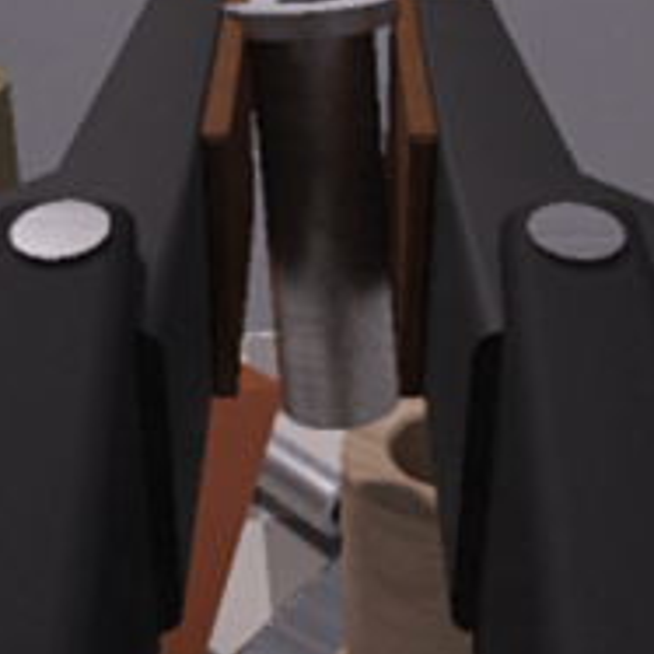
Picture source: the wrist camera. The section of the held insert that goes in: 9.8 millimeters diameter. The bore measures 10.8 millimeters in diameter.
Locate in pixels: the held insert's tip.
(340, 400)
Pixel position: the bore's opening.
(449, 445)
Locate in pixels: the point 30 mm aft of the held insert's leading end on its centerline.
(312, 37)
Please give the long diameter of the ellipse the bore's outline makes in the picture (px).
121 px
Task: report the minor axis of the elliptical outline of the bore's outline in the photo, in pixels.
74 px
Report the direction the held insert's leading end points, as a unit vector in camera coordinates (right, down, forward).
[0.07, 0.98, 0.19]
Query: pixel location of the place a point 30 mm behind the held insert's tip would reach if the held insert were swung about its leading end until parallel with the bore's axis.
(331, 45)
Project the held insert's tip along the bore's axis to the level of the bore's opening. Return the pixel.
(342, 493)
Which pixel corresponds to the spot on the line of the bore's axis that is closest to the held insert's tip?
(450, 356)
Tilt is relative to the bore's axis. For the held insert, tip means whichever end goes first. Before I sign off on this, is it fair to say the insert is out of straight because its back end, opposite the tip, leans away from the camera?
Yes
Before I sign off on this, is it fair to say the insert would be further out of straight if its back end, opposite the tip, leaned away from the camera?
Yes
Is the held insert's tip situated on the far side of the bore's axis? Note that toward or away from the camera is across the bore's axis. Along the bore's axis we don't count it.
No
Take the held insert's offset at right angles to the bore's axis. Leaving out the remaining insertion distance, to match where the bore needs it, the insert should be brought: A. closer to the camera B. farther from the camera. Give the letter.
B
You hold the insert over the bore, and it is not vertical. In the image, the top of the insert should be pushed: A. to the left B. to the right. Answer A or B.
B
